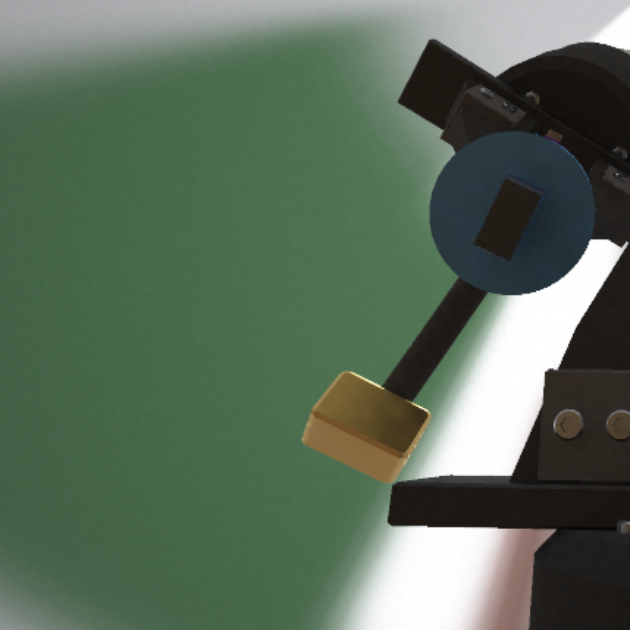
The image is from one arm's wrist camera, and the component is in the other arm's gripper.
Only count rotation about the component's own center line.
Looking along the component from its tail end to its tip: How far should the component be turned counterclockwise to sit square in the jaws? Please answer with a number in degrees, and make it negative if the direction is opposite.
5
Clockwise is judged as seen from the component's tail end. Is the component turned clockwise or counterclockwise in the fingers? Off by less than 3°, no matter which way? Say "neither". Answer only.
Clockwise
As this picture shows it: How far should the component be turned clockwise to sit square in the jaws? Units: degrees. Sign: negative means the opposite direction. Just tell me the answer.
5
